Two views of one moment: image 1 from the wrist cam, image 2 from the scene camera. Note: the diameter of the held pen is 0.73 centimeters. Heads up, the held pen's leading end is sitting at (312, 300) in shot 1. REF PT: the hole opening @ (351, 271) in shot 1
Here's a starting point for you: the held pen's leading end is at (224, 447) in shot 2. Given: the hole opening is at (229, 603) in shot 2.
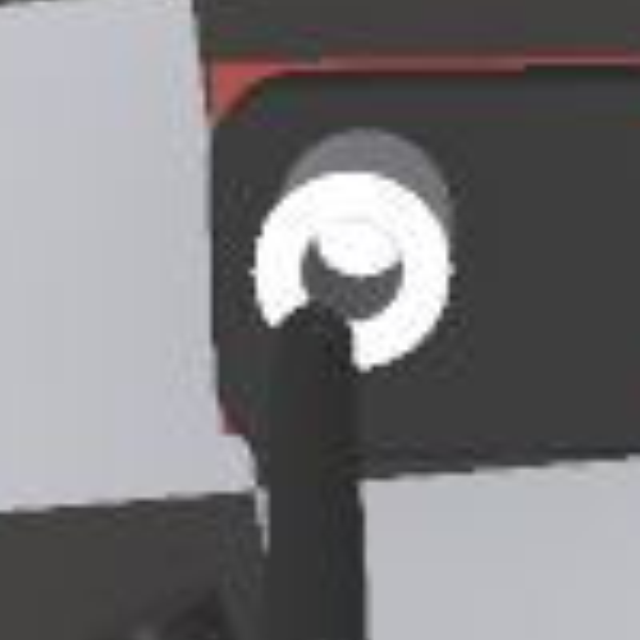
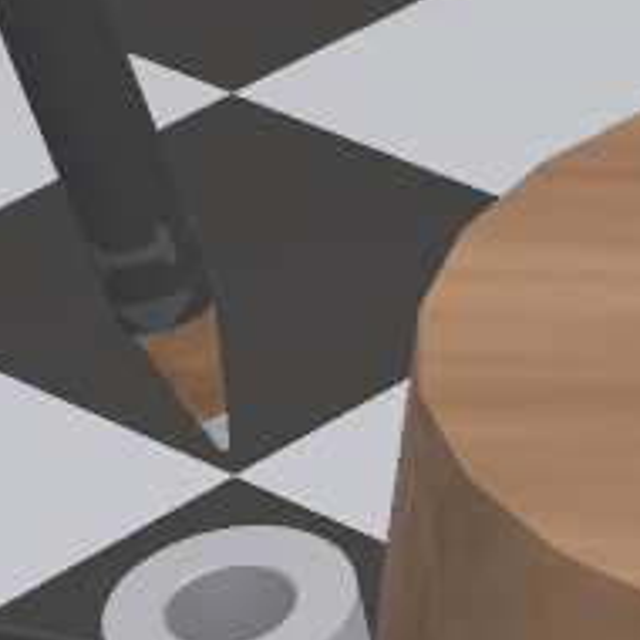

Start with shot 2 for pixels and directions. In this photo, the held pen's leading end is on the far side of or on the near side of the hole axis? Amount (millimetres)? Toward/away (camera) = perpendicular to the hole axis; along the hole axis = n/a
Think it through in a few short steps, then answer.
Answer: Leading end at (224, 447), hole at (229, 603)
Gap along the axis ≈ 11.4 mm
Pushed straight in, it lands at (254, 577)
Its miss has a component of 20.5 px to the far side
Scale that way ≈ 8.41 px/mm
Offset = 20.5 / 8.41 = 2.4 mm
=> Far side, 2.4 mm
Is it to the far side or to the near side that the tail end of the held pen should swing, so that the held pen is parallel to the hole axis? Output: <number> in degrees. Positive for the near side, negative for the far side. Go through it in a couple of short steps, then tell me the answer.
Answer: Leading end at (224, 447)
30 mm back along its center line: (75, 72)
If it were straight, that would be at (140, 81)
The difference has a component of 29.2 px to the far side
At about 7.78 px/mm, that's 29.2 / 7.78 = 3.8 mm
Its tail end leans asin(3.8 / 30) = 7° that way, so its leading end points to the near side
=> 7
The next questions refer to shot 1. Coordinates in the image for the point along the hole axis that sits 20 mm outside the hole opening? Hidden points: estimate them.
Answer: (343, 305)
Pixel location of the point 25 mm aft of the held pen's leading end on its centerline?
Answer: (313, 401)
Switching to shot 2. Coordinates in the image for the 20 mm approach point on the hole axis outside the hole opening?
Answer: (175, 372)
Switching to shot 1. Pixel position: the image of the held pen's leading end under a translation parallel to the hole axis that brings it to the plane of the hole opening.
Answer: (318, 281)
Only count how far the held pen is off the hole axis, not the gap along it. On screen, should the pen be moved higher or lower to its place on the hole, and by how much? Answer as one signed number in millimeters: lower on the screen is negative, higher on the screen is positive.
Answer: +1.0 mm
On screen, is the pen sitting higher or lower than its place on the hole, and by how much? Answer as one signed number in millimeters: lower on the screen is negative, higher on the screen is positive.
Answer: -1.0 mm
